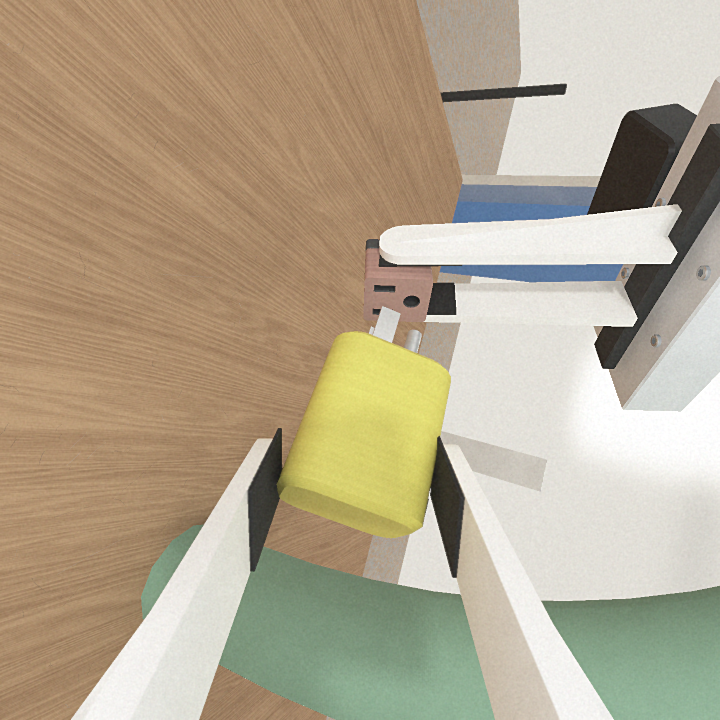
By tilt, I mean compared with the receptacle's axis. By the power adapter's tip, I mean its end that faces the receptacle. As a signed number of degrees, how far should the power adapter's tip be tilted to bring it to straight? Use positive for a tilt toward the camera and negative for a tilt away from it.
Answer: -4°
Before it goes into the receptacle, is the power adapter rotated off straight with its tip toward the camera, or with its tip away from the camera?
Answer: It's rotated with its tip toward the camera.
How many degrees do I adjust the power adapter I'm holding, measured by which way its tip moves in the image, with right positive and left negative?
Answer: -15°
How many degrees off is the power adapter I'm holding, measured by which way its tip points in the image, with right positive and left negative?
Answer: 15°
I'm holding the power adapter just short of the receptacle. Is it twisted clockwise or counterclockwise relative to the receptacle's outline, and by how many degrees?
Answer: Clockwise, 16 degrees.
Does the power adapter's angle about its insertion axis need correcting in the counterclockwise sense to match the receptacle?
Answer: Yes.
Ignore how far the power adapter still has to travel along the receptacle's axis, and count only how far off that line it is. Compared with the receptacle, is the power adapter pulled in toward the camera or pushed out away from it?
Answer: Pulled in
